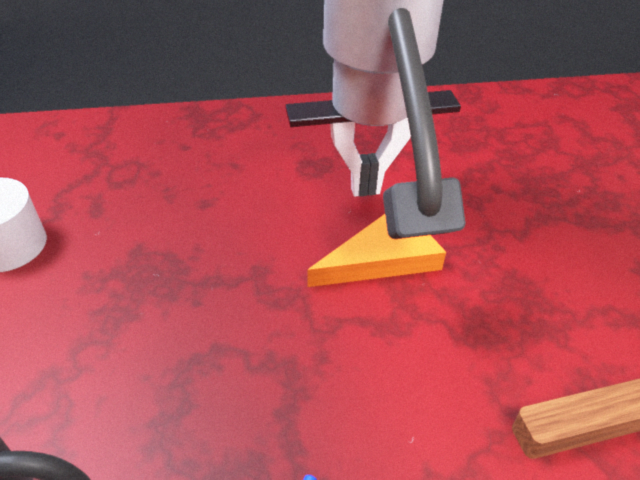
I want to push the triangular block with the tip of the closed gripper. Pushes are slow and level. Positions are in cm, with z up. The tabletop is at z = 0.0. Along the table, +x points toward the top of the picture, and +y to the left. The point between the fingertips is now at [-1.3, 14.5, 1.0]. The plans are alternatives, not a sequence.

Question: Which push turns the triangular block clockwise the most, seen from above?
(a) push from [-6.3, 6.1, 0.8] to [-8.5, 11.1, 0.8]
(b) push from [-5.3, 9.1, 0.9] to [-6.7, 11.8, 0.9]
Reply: (a)
